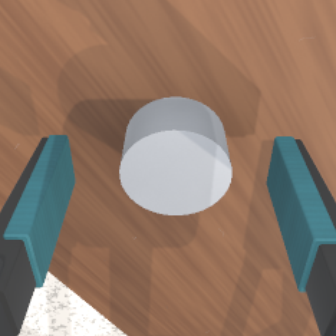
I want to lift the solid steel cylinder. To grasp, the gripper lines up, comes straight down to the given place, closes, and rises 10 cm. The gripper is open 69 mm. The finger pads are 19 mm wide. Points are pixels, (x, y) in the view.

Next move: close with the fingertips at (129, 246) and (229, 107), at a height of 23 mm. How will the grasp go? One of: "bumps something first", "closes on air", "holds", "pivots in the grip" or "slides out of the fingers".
closes on air
